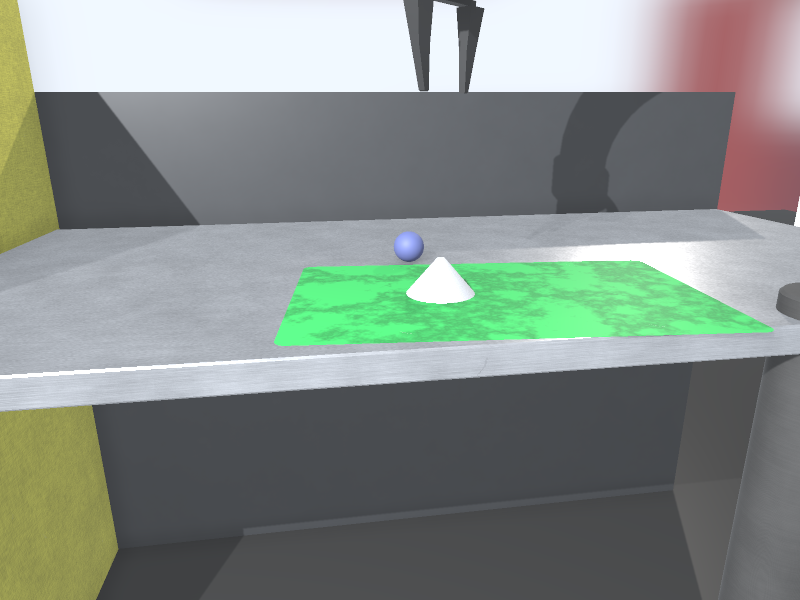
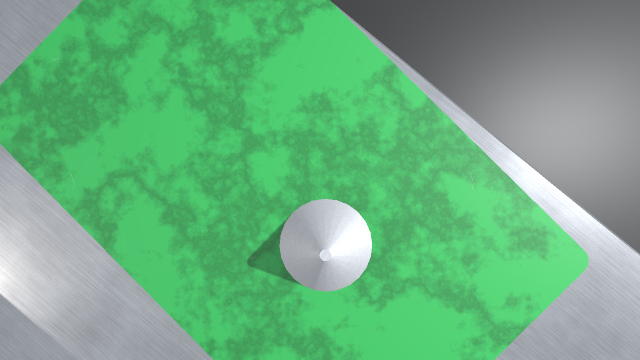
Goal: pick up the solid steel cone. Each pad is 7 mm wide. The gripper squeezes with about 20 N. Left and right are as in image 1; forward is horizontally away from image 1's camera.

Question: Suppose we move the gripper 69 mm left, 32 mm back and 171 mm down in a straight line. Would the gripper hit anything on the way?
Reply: No.
